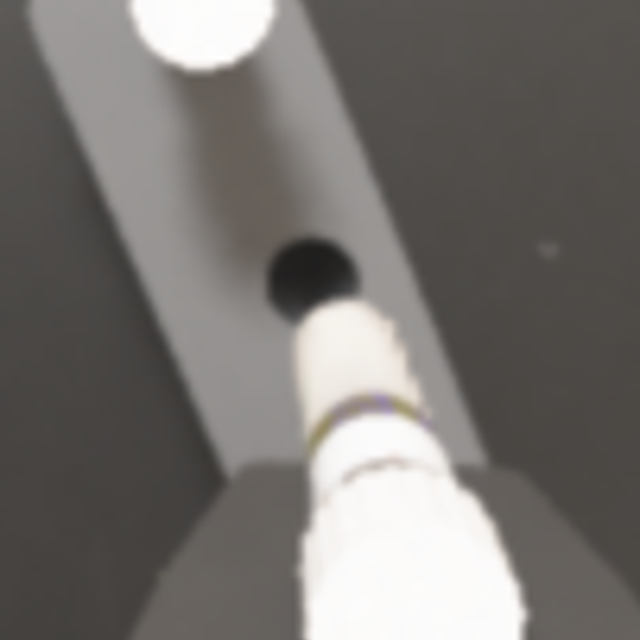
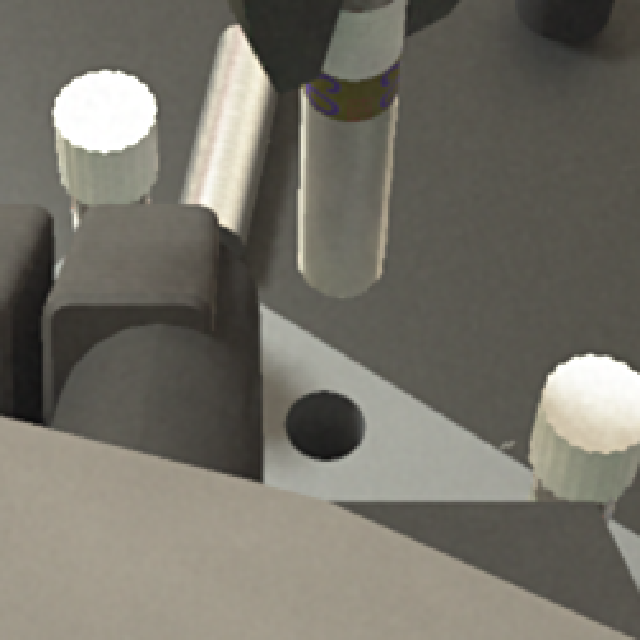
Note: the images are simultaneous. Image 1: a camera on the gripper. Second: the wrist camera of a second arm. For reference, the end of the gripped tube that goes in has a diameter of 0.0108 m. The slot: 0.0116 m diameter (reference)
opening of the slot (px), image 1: (312, 283)
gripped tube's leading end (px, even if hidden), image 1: (346, 352)
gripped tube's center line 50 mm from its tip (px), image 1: (382, 493)
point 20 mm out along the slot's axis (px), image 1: (327, 309)
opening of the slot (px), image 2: (325, 425)
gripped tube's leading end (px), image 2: (341, 264)
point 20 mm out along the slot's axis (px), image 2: (331, 351)
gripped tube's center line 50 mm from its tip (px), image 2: (353, 22)
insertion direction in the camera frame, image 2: [-0.01, 0.61, 0.79]
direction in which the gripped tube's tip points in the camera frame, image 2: [0.01, 0.57, 0.82]
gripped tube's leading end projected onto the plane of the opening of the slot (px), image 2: (327, 429)
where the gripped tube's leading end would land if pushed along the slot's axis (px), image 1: (312, 289)
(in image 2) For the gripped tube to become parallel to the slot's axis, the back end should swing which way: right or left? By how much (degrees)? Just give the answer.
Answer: right, 0.9°
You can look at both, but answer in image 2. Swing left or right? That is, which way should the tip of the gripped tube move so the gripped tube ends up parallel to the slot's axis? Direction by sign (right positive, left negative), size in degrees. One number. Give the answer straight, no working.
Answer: -0.9
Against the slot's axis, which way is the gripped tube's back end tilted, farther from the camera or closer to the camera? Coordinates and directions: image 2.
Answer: closer
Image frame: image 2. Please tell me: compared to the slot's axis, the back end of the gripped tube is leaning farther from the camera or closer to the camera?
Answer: closer
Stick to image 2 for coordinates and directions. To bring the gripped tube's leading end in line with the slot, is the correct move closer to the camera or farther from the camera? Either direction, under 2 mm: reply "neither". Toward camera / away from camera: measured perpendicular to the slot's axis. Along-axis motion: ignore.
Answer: neither
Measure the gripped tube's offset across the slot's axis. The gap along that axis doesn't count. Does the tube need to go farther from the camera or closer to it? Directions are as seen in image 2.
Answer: Farther from the camera, by 1 mm.
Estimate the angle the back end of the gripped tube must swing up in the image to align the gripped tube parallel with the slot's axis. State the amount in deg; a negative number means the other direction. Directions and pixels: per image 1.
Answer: 1.9
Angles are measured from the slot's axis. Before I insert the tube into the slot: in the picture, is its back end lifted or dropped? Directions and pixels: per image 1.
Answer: Dropped
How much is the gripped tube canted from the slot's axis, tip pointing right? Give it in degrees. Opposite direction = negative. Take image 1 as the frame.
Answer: 2.5
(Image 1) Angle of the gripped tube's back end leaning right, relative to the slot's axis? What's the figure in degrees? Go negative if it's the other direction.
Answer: -2.5
